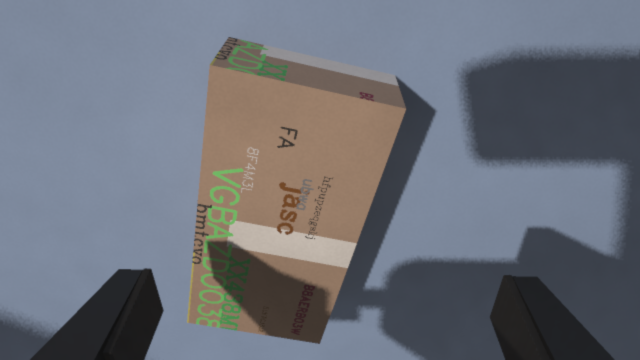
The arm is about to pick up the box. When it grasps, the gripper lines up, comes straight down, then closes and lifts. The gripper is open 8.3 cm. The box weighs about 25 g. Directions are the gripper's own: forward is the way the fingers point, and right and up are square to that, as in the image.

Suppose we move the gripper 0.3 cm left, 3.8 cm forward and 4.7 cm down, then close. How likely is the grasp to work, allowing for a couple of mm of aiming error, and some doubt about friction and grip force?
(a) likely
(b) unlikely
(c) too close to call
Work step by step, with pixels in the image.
Open fingertips: [208, 297] and [428, 301]
Their height above the table: 0.7 cm
Way in: a finger hits the box at [192, 322].
Answer: b

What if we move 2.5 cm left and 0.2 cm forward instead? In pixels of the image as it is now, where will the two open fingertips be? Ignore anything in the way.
[64, 282] and [394, 288]

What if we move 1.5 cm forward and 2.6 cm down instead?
[191, 310] and [460, 315]

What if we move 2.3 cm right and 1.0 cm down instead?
[255, 317] and [578, 323]

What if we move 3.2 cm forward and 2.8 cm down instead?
[205, 276] and [448, 280]
